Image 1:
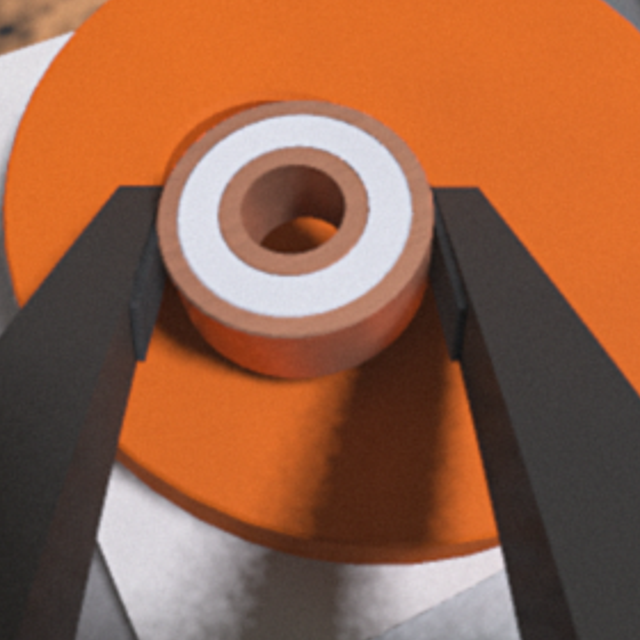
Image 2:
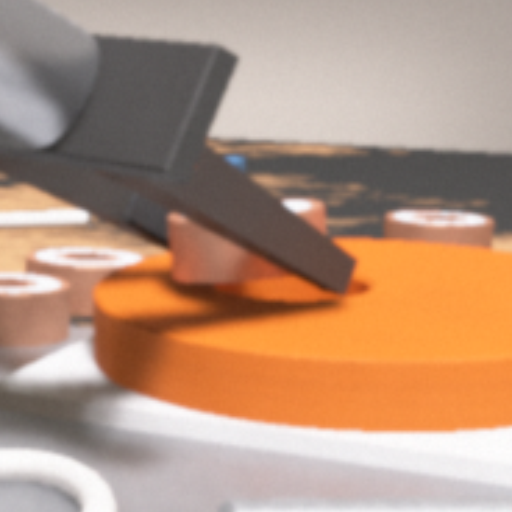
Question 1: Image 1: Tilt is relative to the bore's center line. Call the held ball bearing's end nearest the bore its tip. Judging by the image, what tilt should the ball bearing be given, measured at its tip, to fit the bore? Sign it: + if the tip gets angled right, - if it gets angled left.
-7°

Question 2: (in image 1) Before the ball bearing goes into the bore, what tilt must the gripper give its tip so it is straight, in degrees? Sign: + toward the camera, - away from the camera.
+2°

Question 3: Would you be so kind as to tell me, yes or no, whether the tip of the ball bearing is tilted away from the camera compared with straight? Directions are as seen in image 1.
Yes

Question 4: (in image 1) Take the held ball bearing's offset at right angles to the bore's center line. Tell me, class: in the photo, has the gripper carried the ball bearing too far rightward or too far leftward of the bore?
It has carried it too far rightward.

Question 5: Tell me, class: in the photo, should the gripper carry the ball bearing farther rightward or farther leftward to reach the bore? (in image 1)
It should carry it farther leftward.

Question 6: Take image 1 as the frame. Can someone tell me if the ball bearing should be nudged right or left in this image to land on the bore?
It should be nudged left.

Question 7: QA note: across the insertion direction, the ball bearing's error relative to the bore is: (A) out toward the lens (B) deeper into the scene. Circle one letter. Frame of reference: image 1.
A
